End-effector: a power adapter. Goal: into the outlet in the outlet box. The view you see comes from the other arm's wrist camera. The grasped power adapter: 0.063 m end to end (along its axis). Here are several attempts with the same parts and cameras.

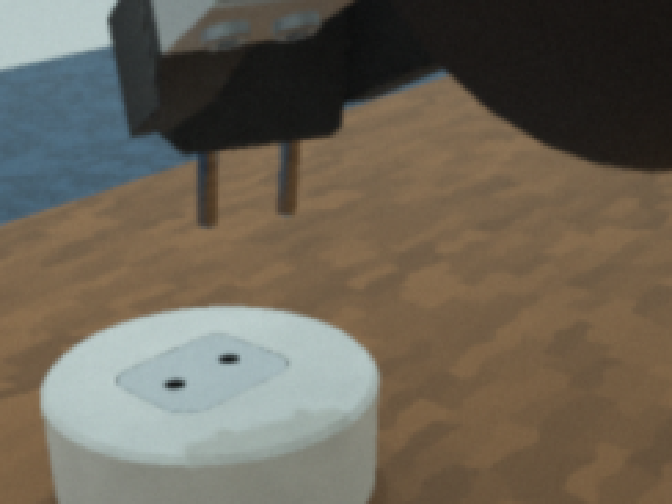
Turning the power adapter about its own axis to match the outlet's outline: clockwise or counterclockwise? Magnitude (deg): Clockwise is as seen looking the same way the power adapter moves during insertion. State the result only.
counterclockwise, 21°
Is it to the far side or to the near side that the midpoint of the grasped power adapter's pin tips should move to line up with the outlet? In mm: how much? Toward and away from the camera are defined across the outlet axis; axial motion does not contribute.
far side, 14.6 mm

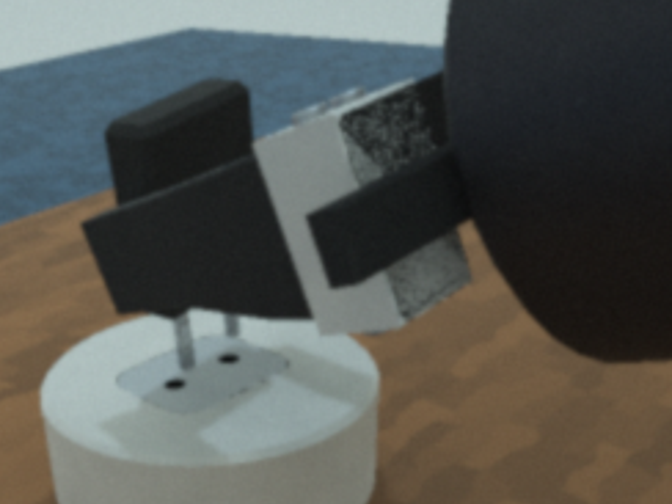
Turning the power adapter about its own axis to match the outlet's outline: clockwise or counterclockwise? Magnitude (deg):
clockwise, 8°
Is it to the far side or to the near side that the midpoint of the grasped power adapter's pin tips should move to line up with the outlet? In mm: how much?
near side, 4.3 mm

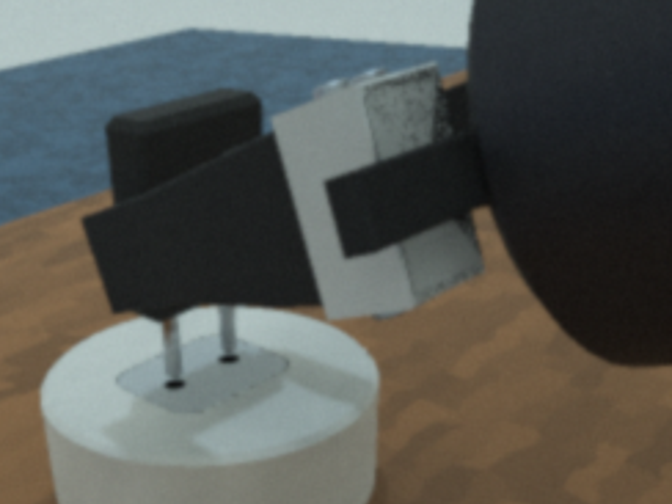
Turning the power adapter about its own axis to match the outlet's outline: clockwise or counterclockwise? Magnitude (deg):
0°
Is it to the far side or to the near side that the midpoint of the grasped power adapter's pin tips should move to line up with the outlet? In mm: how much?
0.0 mm

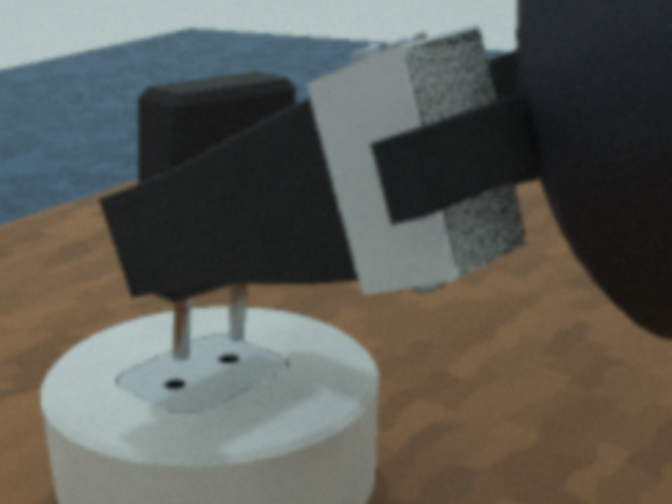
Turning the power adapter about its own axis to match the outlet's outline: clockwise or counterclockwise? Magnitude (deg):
0°
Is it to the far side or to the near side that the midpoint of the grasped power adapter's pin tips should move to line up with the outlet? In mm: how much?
far side, 2.1 mm

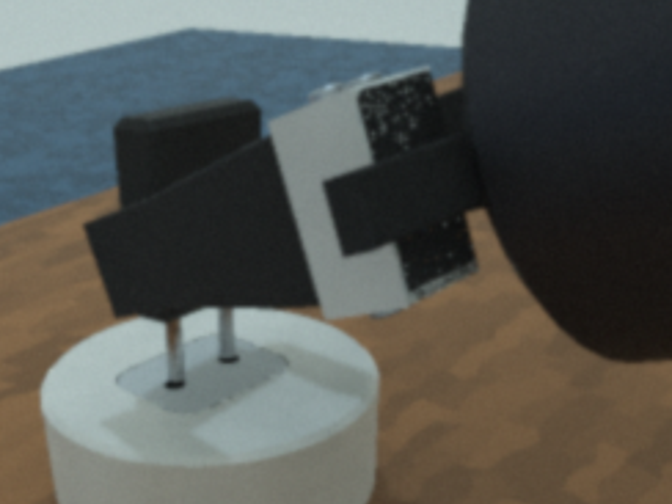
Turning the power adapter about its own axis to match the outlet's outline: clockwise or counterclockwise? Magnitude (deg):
clockwise, 5°
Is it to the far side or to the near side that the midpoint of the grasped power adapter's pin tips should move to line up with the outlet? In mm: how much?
far side, 0.1 mm

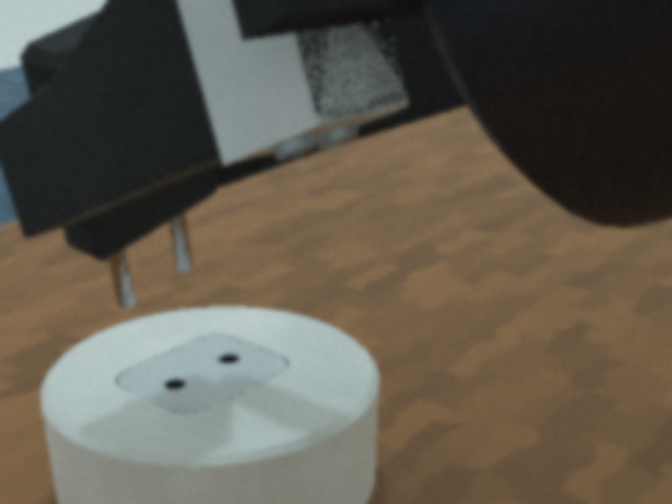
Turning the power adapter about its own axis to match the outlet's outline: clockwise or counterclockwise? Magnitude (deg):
0°
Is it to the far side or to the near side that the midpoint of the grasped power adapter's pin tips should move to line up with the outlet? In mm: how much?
far side, 1.4 mm

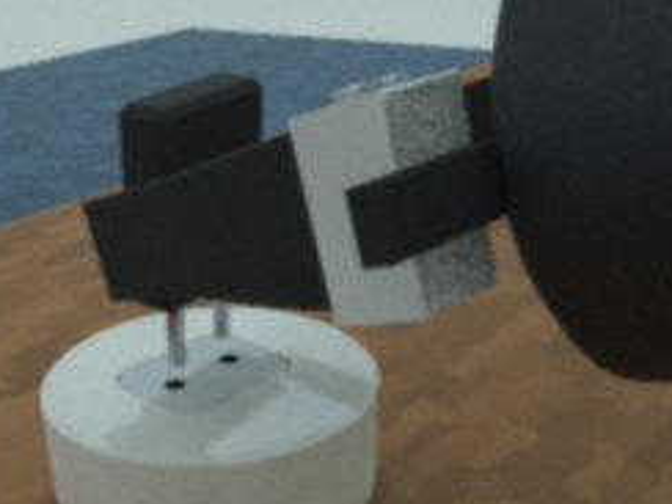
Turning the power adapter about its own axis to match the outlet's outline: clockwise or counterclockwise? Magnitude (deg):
clockwise, 11°
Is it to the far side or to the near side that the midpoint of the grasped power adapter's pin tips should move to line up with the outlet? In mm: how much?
0.0 mm

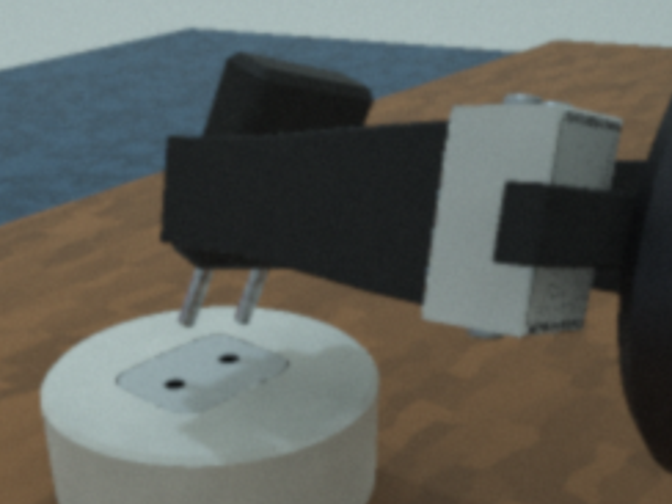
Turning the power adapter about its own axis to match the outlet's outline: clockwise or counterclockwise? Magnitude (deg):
counterclockwise, 4°
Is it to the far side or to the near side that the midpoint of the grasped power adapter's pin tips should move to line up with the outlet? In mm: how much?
near side, 1.9 mm
